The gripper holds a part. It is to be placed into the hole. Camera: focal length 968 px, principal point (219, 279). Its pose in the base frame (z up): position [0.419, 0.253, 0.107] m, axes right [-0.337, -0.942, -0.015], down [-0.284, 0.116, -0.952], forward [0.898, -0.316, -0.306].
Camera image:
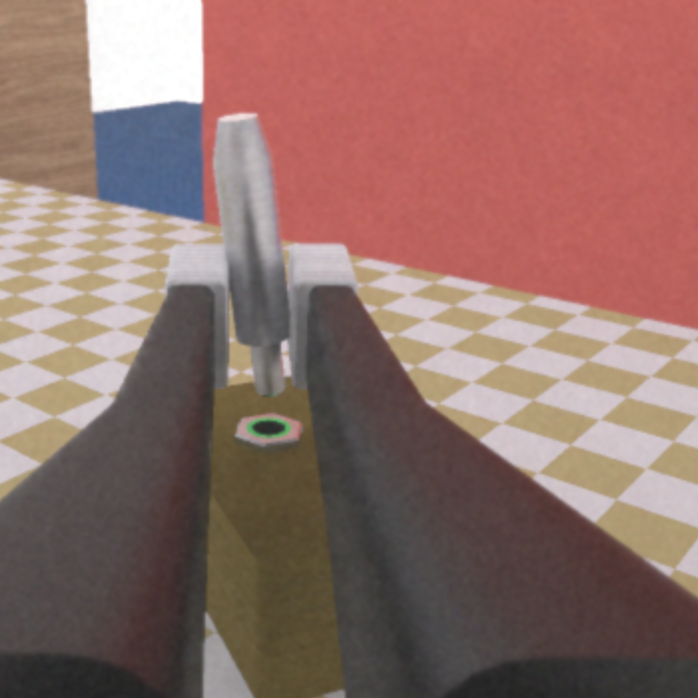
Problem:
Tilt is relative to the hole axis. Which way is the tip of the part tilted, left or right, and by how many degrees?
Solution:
Right, 6 degrees
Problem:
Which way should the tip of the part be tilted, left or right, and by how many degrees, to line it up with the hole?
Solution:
Left, 6 degrees
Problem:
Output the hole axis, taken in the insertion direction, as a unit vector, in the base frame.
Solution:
[0.00, 0.00, -1.00]
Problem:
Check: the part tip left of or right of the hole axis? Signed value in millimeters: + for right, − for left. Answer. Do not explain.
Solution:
0.4
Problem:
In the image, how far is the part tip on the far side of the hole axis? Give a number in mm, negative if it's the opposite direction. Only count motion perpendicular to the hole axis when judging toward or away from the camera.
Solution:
-0.5
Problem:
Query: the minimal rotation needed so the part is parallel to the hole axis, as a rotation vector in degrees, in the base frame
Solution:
[6, -2, 0]
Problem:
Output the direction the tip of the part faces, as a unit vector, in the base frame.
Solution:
[-0.03, -0.11, -0.99]
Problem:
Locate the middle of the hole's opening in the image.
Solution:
(268, 427)
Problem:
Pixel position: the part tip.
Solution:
(270, 392)
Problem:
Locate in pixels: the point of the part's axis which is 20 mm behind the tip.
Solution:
(258, 287)
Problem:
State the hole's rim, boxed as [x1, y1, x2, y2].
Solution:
[251, 420, 285, 435]
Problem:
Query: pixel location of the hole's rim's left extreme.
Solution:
(251, 427)
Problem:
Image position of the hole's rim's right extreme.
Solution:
(285, 427)
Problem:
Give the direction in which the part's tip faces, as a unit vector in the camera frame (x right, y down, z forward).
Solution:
[0.13, 0.94, 0.31]
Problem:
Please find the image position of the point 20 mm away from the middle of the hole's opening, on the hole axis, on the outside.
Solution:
(268, 324)
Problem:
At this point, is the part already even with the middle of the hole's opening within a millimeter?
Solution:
no
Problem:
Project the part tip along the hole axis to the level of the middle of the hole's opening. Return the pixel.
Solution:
(270, 429)
